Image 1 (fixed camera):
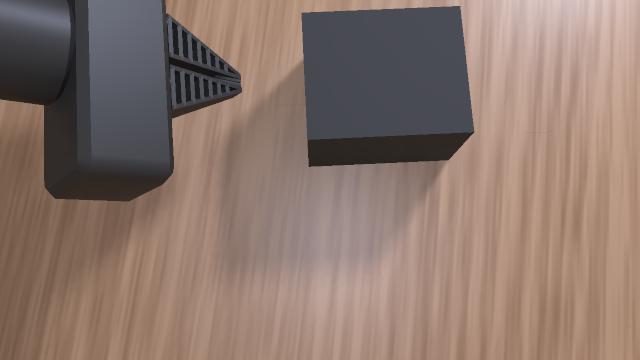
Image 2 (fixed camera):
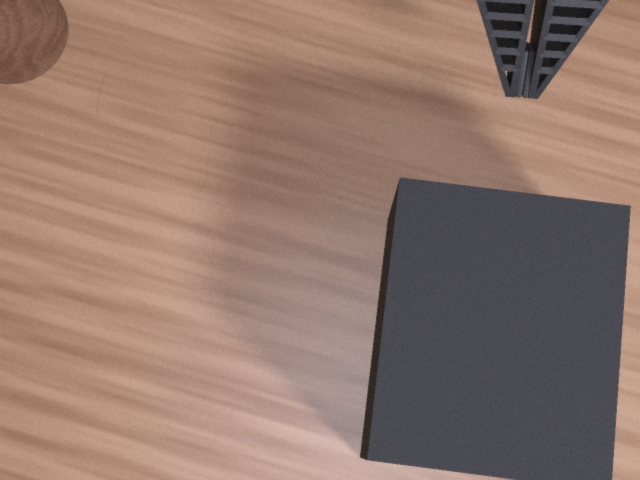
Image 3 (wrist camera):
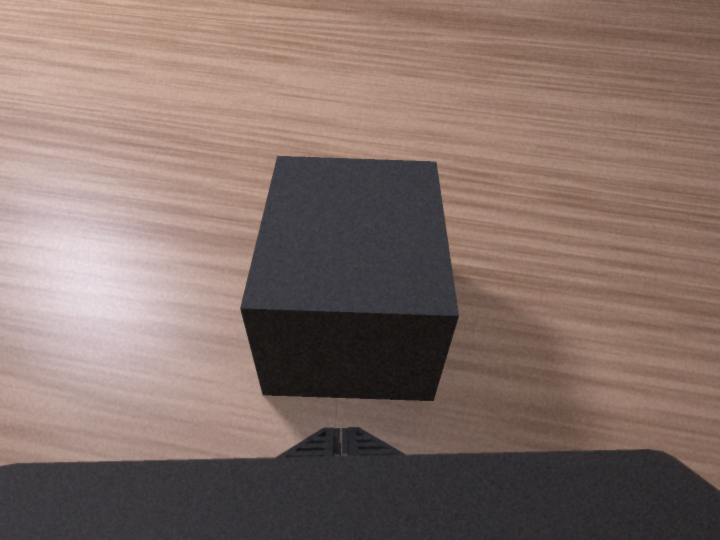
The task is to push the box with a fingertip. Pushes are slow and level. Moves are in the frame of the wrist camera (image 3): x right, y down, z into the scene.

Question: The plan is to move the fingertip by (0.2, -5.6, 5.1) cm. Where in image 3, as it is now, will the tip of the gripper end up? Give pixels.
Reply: (349, 273)

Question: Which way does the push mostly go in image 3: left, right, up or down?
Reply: up

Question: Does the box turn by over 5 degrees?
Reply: No

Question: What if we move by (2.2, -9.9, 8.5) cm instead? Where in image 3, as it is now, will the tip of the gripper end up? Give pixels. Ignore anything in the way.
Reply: (391, 189)

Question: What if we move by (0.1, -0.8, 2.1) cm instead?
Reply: (344, 402)

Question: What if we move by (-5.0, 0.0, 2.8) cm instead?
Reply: (215, 417)
